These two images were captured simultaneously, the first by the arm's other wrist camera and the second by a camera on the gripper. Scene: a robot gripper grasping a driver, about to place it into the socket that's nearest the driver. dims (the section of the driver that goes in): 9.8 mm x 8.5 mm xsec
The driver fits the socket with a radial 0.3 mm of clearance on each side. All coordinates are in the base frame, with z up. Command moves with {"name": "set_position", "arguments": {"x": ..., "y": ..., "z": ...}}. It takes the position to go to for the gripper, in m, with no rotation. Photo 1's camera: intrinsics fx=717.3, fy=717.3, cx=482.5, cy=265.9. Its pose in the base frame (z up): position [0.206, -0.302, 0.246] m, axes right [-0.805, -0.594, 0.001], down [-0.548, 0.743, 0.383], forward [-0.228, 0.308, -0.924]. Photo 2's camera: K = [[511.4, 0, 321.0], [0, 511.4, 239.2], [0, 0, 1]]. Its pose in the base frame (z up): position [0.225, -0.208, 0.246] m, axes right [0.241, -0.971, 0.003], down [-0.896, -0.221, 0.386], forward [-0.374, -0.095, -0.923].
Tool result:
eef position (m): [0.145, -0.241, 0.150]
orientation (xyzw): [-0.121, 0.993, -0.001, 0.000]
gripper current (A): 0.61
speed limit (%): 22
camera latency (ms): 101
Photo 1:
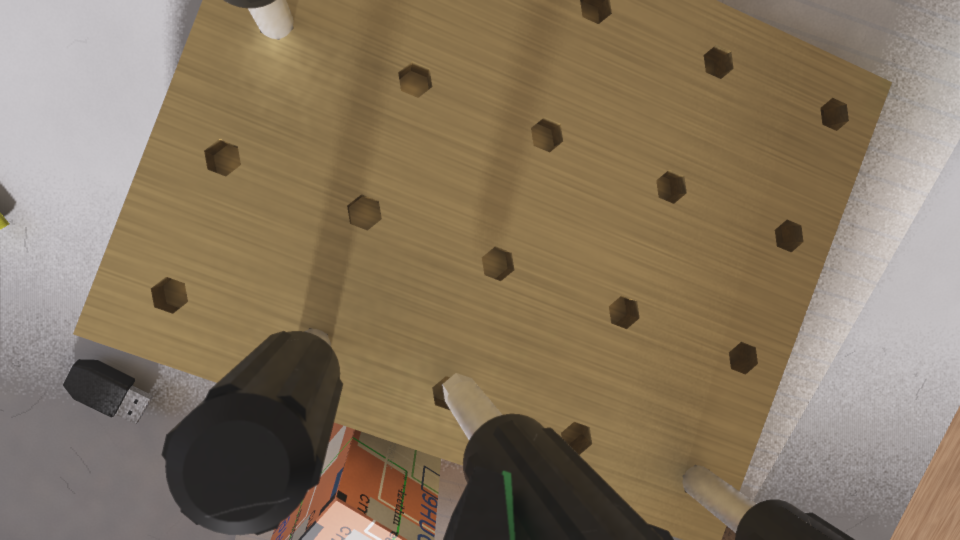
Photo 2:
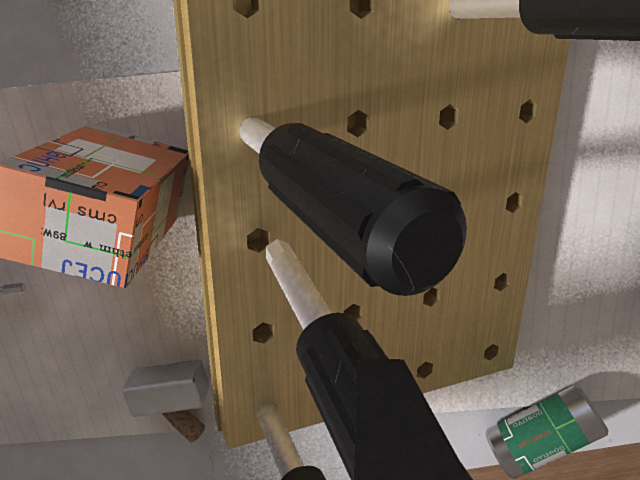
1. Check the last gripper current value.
0.61 A

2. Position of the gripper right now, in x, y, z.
[0.145, -0.241, 0.150]

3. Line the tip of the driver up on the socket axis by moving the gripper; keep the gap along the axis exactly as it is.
{"name": "set_position", "arguments": {"x": 0.144, "y": -0.237, "z": 0.151}}

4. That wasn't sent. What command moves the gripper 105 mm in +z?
{"name": "set_position", "arguments": {"x": 0.145, "y": -0.241, "z": 0.255}}
